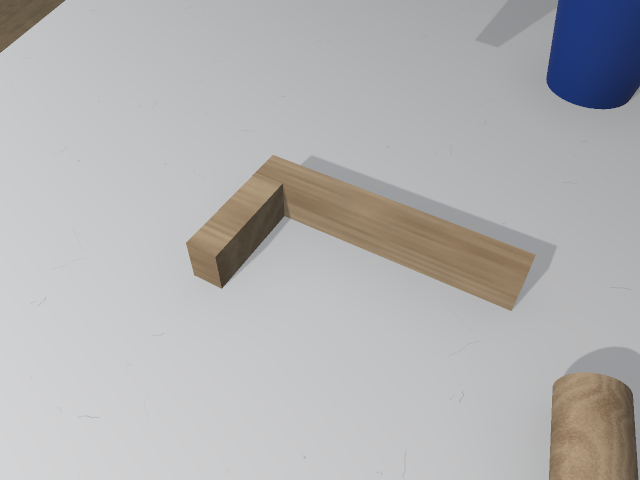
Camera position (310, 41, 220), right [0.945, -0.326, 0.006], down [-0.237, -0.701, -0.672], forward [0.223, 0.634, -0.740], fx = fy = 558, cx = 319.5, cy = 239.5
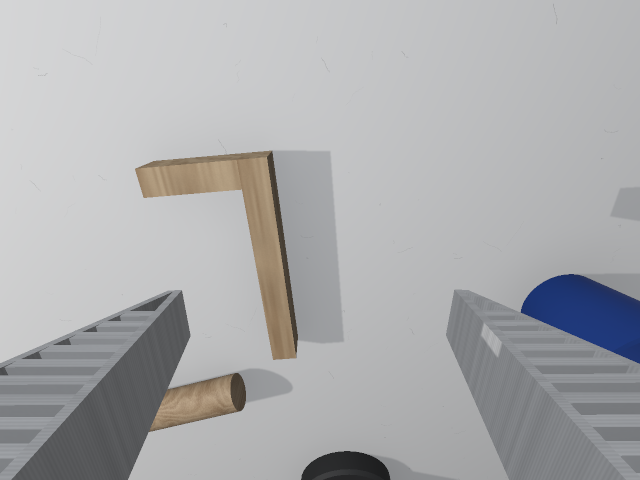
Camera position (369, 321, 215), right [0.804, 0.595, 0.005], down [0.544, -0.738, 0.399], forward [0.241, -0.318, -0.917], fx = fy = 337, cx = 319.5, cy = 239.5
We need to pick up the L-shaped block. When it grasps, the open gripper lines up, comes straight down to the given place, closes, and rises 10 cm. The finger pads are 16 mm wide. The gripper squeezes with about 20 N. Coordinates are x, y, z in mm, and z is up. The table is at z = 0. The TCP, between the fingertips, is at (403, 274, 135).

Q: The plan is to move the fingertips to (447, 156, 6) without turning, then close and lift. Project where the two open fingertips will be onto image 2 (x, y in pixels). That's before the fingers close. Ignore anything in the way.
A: (225, 343) and (322, 342)

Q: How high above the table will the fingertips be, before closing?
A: 6 mm

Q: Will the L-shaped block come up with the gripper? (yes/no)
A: yes

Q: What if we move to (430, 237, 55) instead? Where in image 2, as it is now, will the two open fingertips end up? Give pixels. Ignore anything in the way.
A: (249, 295) and (384, 295)
